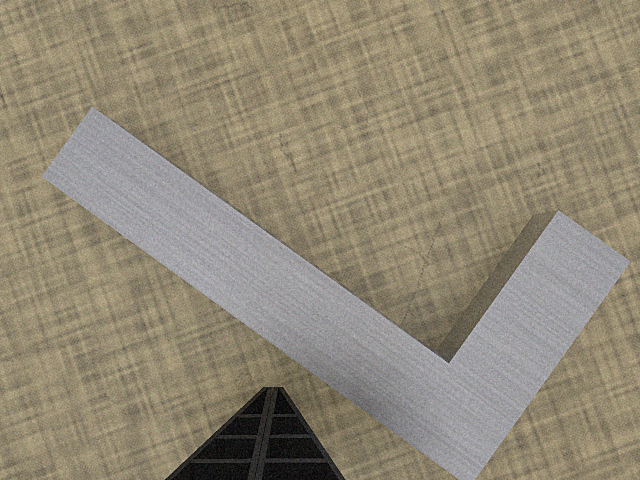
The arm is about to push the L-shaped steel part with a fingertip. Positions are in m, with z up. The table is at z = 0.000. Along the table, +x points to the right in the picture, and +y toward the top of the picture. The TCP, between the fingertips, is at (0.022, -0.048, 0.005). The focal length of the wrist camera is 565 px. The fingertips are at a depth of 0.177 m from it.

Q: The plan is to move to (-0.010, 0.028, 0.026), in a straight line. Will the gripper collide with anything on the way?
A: Yes.

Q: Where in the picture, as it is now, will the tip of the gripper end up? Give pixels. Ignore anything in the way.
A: (151, 154)

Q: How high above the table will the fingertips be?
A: 0.026 m
